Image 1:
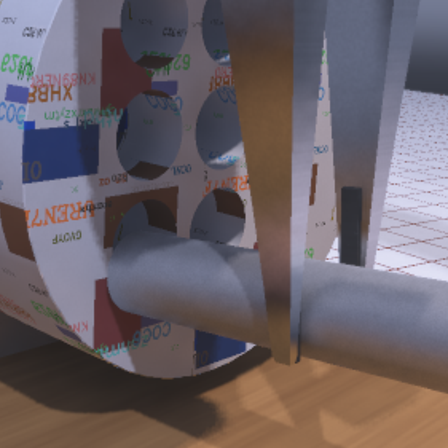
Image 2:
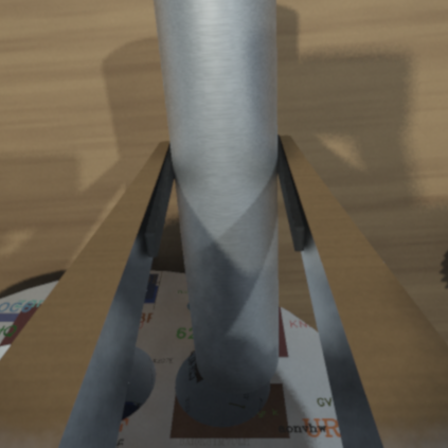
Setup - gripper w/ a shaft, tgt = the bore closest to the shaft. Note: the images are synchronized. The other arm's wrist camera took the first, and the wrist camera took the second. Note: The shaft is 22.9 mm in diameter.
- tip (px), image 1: (137, 271)
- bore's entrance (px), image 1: (145, 243)
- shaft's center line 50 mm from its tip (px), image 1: (285, 302)
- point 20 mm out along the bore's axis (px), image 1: (197, 259)
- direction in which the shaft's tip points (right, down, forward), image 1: [-0.71, -0.12, 0.70]
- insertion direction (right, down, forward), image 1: [-0.68, -0.21, 0.70]
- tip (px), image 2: (237, 354)
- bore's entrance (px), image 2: (222, 380)
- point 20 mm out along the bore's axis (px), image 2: (220, 319)
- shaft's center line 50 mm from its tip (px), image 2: (227, 201)
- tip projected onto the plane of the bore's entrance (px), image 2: (237, 357)
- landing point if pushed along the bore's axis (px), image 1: (134, 270)
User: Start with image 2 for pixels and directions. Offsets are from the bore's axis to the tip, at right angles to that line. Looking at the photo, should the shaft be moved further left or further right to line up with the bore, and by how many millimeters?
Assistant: Further left, 4 mm
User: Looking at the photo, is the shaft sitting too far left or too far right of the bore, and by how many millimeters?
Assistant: Too far right, 4 mm
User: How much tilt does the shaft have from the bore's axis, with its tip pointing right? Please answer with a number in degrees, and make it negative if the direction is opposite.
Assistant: 2
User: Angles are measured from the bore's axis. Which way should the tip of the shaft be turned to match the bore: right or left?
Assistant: Left
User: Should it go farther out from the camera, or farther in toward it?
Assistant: Farther in toward the camera, 7 mm.
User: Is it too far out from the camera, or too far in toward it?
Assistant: Too far out from the camera, 7 mm.
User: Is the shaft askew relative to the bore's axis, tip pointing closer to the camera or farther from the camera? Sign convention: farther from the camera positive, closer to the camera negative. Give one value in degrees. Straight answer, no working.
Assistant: 5
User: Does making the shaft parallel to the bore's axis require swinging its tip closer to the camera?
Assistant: yes
